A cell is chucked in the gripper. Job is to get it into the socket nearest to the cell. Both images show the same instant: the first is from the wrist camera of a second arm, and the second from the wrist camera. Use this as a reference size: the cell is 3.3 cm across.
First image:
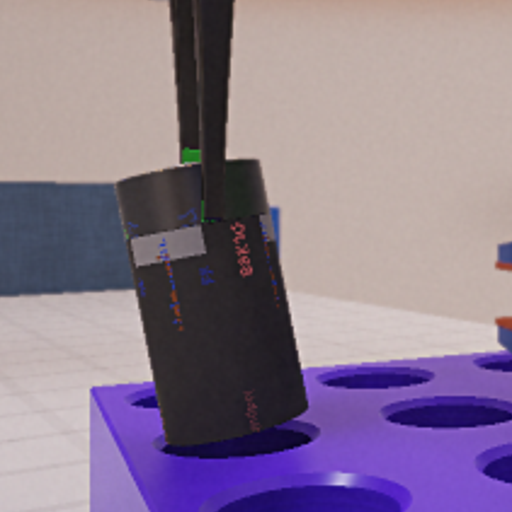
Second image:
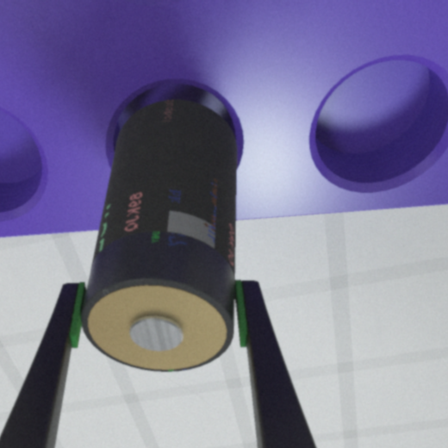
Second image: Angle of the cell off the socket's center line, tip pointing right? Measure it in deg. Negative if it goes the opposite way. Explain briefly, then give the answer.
Tip at (176, 152)
50 mm back along its center line: (160, 292)
If it were straight, that would be at (175, 263)
The difference has a component of 14.6 px left
At about 4.56 px/mm, that's 14.6 / 4.56 = 3.2 mm
Its tail end leans asin(3.2 / 50) = 4° that way, so its tip points right
Answer: 4

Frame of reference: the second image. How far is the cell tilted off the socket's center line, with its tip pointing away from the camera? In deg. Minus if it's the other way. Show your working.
If it were straight, the cell would be seen about 27° from end-on
It's seen about 37° from end-on
Its tail end leans 37 - 27 = 10° farther from the camera, so its tip points closer to the camera
Answer: -10
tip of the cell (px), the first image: (239, 424)
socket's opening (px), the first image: (238, 436)
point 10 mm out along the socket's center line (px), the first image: (238, 394)
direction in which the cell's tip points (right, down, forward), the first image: [0.19, 0.98, 0.02]
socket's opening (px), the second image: (174, 148)
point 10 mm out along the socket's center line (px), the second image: (174, 165)
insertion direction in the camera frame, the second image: [0.06, -0.68, 0.73]
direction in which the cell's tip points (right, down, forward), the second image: [0.11, -0.80, 0.59]
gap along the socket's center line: 3.0 mm
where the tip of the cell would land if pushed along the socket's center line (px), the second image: (176, 147)
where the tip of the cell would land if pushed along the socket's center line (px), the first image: (239, 436)
